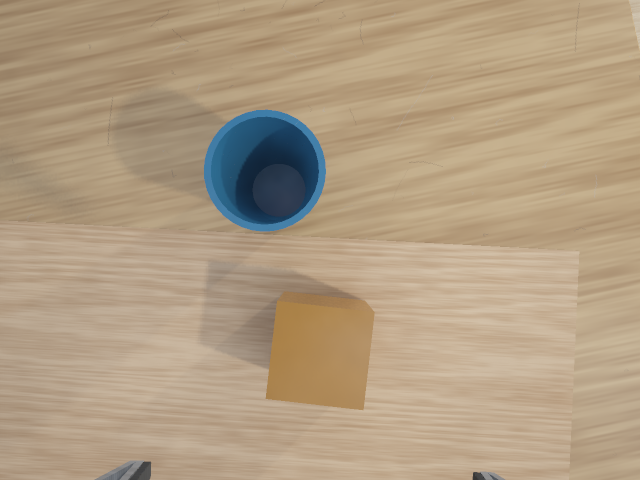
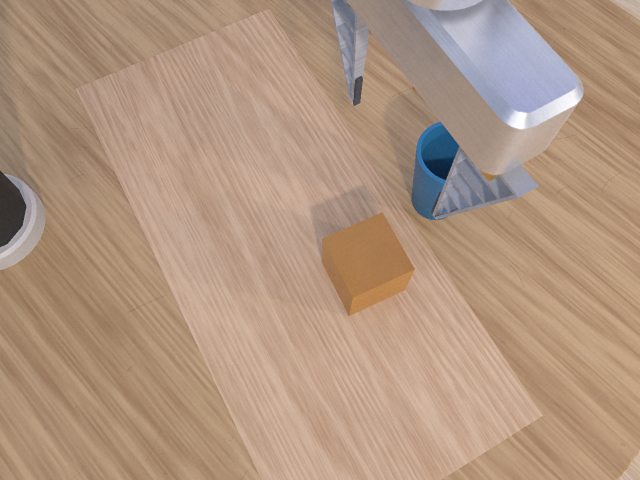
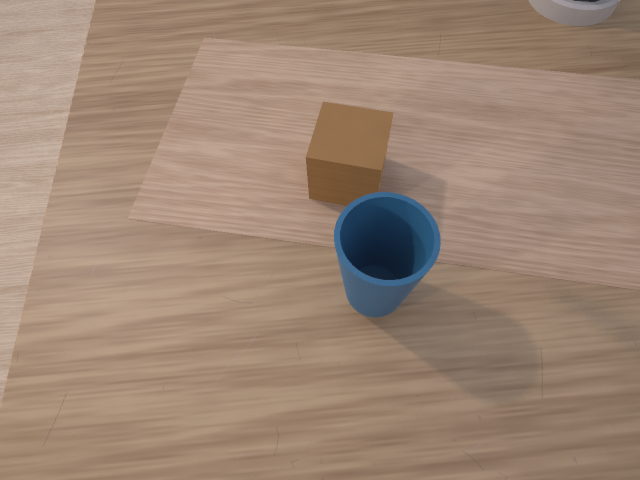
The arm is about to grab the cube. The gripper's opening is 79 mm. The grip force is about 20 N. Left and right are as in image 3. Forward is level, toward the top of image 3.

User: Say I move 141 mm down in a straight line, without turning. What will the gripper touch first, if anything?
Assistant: Nothing
